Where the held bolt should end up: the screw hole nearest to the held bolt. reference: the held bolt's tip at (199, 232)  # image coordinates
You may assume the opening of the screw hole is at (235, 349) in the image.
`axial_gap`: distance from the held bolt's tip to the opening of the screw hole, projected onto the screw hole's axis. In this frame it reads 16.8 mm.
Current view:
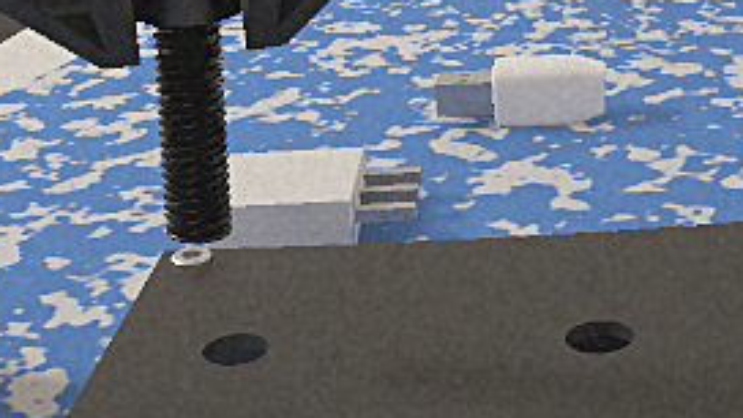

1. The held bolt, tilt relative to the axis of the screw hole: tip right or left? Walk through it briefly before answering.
Tip at (199, 232)
20 mm back along its center line: (189, 68)
If it were straight, that would be at (176, 70)
The difference has a component of 13.2 px right
At about 8.85 px/mm, that's 13.2 / 8.85 = 1.5 mm
Its back end leans asin(1.5 / 20) = 4° that way, so its tip points left
Answer: left
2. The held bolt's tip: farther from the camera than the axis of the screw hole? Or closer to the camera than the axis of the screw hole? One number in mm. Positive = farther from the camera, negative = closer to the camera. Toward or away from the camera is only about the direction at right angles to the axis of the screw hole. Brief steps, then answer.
Tip at (199, 232), screw hole at (235, 349)
Gap along the axis ≈ 16.8 mm
Pushed straight in, it lands at (217, 357)
Its miss has a component of 5.4 px closer to the camera
Scale that way ≈ 3.8 px/mm
Offset = 5.4 / 3.8 = 1.4 mm
Answer: -1.4
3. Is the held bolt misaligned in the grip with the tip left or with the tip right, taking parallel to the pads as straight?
left
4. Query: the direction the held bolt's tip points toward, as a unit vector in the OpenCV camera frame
[0.05, 0.98, 0.17]
